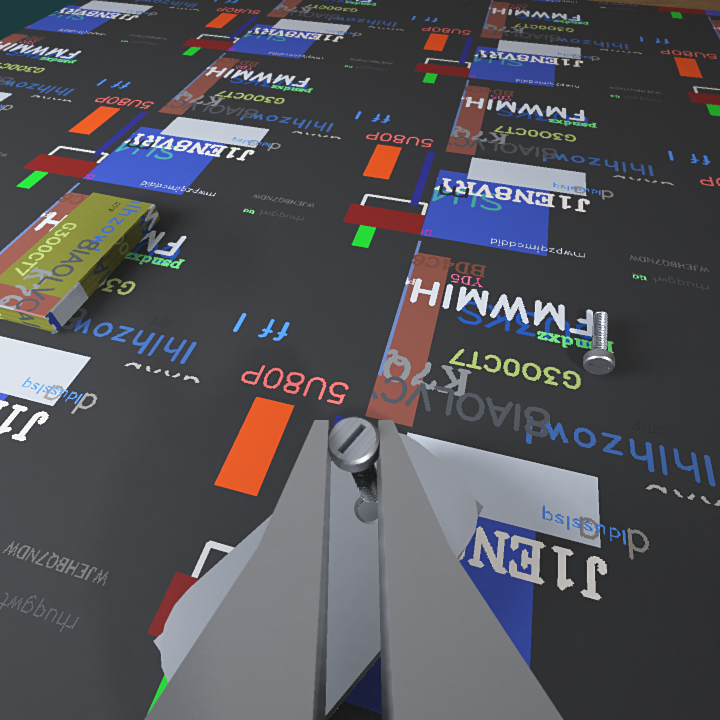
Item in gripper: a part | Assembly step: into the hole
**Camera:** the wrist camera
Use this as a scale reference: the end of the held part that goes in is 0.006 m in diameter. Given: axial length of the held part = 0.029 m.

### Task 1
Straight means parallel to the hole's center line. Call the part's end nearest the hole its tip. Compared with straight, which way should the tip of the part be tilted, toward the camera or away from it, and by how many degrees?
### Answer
Toward the camera, 1.6°
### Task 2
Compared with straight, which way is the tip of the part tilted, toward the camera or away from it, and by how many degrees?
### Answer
Away from the camera, 1.6°
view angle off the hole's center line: 21.3°
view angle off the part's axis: 23.4°
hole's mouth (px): [369, 508]
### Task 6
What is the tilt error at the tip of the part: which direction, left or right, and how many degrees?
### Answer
Right, 9.5°
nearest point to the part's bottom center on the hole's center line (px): [371, 478]
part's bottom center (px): [371, 492]
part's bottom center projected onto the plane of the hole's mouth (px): [369, 521]
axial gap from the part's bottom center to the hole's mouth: 21 mm
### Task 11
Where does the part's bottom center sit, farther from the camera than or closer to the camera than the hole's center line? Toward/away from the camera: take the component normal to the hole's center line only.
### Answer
closer
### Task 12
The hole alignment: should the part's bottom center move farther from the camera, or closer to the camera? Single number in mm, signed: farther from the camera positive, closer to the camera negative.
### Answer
4
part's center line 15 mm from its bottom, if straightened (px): [373, 466]
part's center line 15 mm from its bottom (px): [362, 467]
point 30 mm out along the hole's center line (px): [372, 462]
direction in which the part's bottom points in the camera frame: [0.17, 0.60, 0.78]
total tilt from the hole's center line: 9.7°
